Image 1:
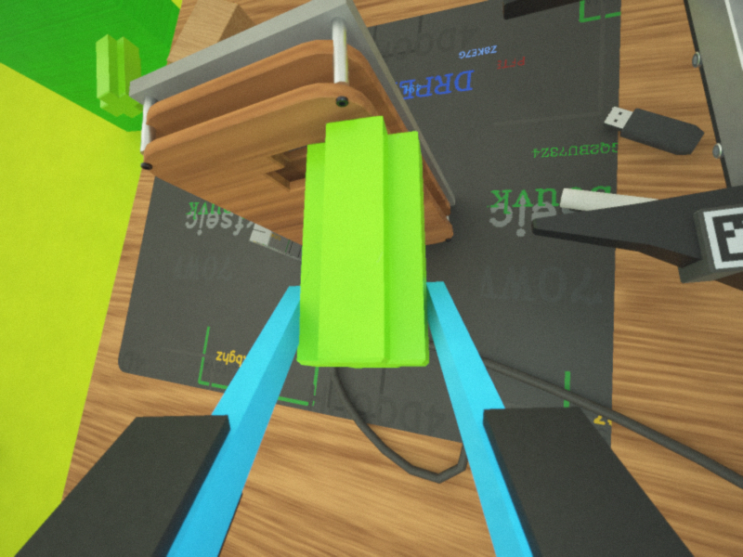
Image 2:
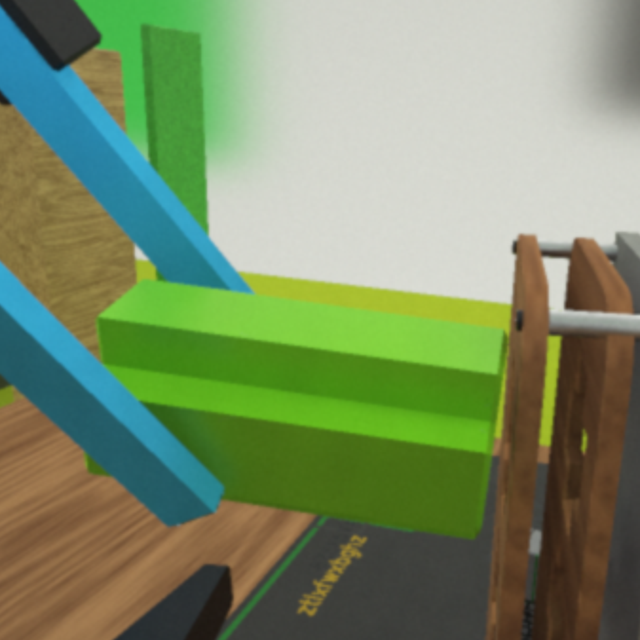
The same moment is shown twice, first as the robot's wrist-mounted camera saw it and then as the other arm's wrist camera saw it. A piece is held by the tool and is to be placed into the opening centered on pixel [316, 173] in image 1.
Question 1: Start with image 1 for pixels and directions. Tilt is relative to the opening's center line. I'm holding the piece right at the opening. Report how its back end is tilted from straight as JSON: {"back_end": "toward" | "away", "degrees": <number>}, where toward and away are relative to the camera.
{"back_end": "toward", "degrees": 2.4}
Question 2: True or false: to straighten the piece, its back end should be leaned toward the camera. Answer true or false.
false
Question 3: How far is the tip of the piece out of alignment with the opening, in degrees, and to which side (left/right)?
3.6 degrees, right
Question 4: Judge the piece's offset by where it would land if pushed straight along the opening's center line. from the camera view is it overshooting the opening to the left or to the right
to the right
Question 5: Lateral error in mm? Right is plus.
20.4 mm
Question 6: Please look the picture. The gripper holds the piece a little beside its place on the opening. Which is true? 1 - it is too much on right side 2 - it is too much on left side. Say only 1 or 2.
1
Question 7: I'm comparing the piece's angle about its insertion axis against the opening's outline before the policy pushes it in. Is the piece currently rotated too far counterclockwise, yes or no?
No.
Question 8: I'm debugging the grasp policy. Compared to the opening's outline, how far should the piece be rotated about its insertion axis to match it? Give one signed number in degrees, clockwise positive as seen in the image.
-11.0°
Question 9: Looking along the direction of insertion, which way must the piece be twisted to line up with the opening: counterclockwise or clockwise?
counterclockwise
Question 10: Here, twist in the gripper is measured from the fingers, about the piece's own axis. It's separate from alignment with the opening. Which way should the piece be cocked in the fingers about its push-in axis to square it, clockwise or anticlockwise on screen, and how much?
clockwise, 9.8°
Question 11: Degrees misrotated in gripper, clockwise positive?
-9.8°
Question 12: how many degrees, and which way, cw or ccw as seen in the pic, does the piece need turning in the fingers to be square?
9.8° cw
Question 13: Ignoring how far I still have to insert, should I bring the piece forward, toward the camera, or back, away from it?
I should bring it back.
